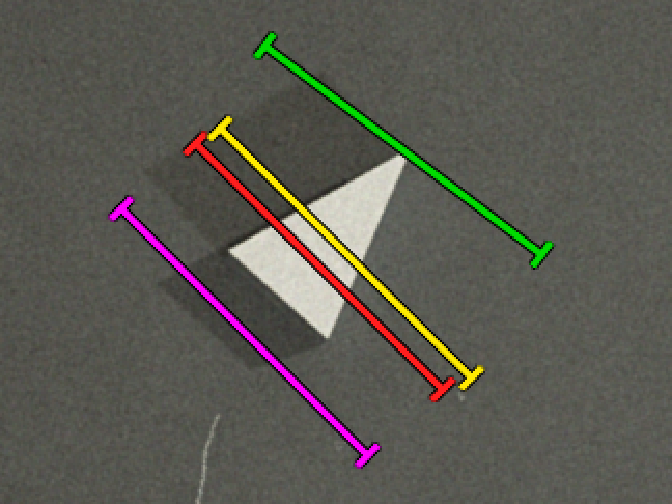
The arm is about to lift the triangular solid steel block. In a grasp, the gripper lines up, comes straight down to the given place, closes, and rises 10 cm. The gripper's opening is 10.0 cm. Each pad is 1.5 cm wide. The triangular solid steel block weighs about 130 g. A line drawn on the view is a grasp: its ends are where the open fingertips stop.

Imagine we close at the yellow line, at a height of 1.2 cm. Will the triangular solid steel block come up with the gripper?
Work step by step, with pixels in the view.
Open fingertips: [220, 128] and [471, 378]
Way in: clear.
The fingers overlap it by 0.4 cm from their tips.
Width at the pads: 2.6 cm
Once gripped, the pads press on it about 20° from head-on.
Weight: about 130 g
Center of mass: [319, 251], 0.4 cm horizontally from the middle of where it's gripped
The pads can hold that.
Answer: Yes.
